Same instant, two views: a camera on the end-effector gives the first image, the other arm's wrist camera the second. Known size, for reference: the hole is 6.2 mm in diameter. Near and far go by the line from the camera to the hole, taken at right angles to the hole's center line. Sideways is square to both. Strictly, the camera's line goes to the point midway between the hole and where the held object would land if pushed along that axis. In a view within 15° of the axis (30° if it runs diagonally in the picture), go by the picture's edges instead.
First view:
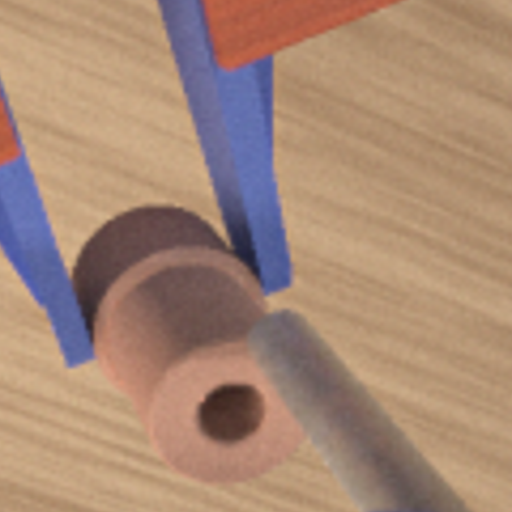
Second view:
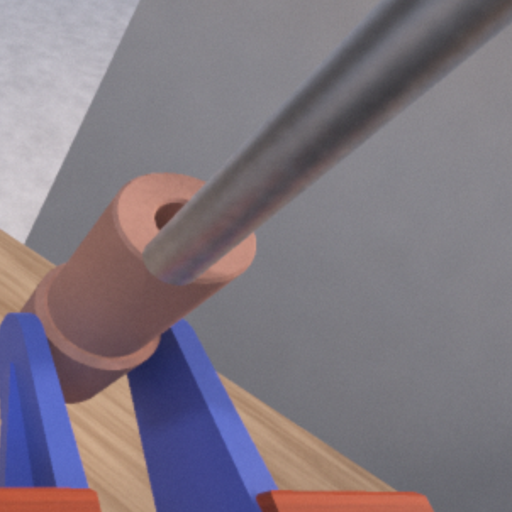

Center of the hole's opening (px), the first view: (232, 414)
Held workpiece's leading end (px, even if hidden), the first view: (278, 337)
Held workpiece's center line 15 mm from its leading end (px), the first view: (334, 409)
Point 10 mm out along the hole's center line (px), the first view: (264, 463)
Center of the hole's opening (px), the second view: (185, 222)
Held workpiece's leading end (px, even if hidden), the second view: (167, 264)
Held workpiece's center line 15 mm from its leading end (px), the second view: (288, 153)
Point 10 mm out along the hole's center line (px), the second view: (250, 155)
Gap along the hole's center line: 2.2 mm
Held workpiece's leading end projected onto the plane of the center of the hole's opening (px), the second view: (155, 275)
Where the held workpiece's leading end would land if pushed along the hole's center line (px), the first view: (270, 328)

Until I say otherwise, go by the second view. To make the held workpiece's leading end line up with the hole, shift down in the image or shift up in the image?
Up

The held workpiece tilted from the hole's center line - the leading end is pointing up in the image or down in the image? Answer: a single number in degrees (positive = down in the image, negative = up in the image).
-1

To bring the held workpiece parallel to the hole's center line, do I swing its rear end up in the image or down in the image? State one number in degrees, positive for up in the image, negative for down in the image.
1

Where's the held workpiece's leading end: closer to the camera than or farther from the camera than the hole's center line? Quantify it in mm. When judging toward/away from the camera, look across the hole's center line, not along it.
8.6 mm closer
